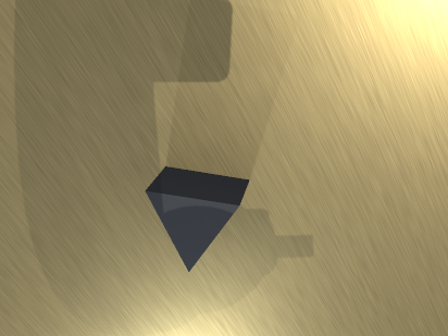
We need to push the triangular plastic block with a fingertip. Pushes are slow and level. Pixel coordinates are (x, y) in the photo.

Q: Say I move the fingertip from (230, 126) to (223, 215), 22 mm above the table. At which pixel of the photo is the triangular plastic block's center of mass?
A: (199, 209)

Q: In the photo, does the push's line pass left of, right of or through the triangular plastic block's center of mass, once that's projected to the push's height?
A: Right of it

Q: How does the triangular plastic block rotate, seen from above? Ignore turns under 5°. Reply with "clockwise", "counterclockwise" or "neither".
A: clockwise
